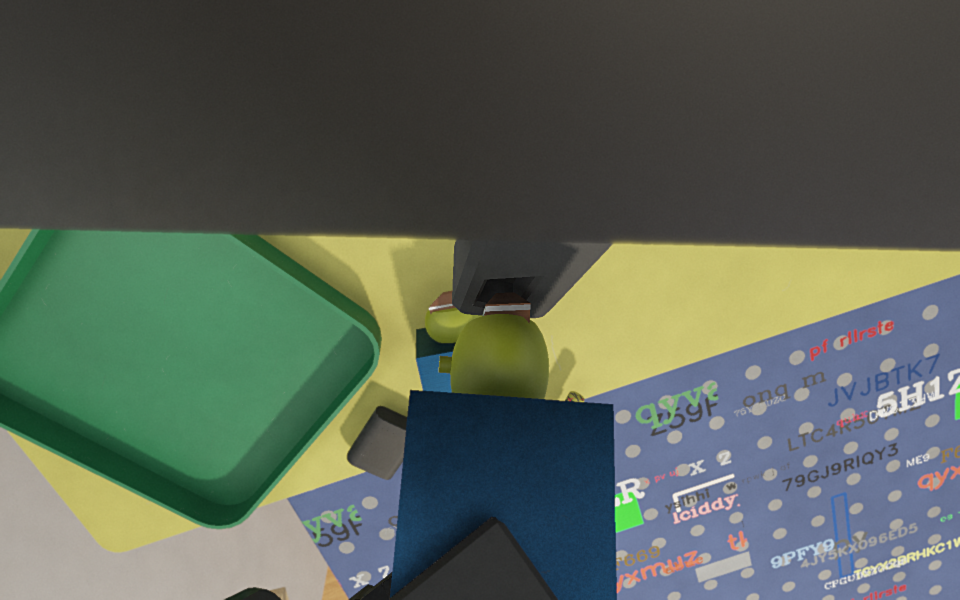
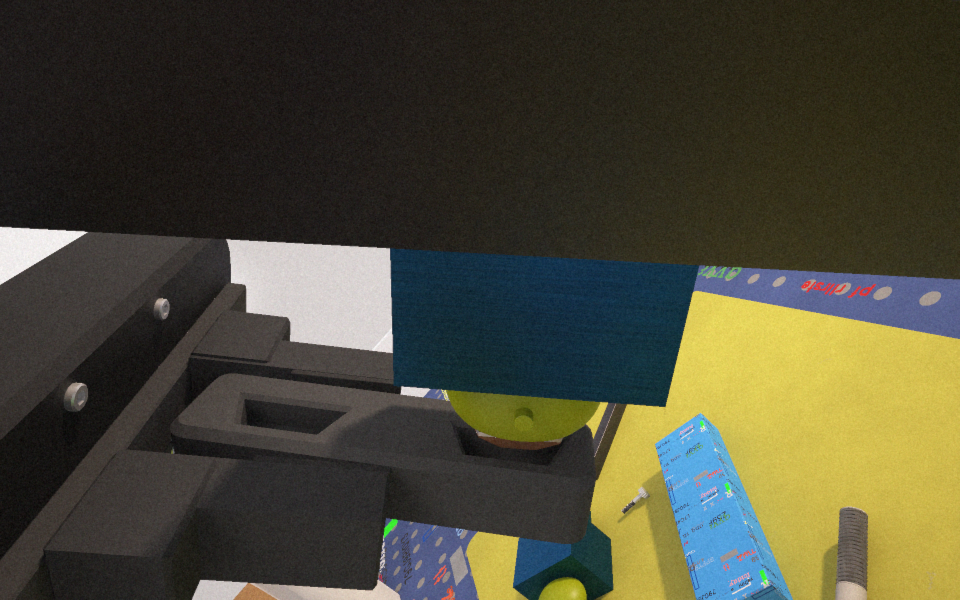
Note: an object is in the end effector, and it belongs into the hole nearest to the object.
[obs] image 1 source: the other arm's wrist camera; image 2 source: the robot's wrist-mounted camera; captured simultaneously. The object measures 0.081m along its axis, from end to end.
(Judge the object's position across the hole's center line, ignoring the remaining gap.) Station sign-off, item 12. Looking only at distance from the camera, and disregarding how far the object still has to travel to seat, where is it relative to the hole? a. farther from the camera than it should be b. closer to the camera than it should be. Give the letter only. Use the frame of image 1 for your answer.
a
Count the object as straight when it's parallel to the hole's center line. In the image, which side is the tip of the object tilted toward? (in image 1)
Right
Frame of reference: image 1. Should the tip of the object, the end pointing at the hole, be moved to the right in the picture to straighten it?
No
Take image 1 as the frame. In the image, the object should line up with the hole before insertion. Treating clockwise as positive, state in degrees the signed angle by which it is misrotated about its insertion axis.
-3°
